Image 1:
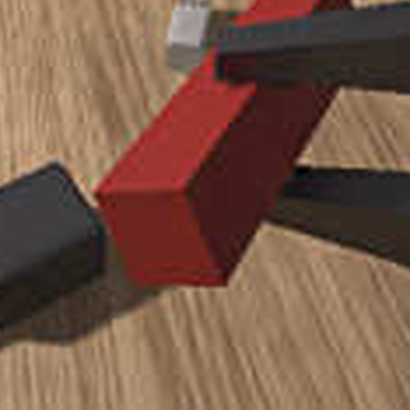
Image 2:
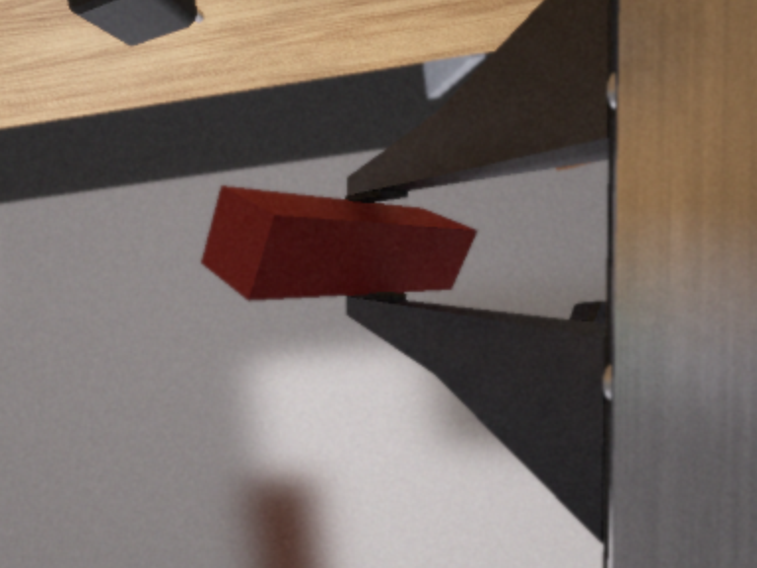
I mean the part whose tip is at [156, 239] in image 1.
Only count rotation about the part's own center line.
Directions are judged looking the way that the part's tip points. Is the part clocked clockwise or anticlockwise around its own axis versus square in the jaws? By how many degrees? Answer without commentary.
clockwise, 23.6 deg

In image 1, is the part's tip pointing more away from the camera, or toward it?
toward

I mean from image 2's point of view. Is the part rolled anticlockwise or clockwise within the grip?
clockwise

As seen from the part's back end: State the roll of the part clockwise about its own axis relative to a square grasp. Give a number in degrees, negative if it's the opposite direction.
+23.6

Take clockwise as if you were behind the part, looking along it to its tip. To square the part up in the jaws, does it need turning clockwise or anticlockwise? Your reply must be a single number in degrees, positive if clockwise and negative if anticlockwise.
-23.6
